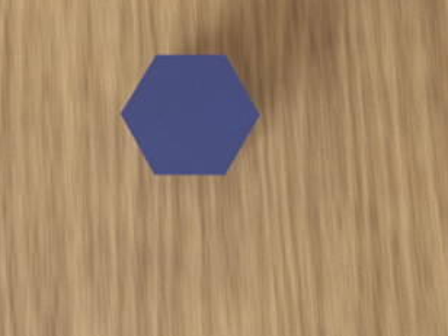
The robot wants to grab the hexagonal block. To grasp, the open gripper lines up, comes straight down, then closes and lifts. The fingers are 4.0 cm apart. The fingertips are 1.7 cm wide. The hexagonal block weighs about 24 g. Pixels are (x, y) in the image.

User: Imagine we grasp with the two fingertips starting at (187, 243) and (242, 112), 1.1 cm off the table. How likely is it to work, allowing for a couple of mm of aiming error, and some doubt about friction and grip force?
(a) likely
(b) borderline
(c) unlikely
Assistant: c
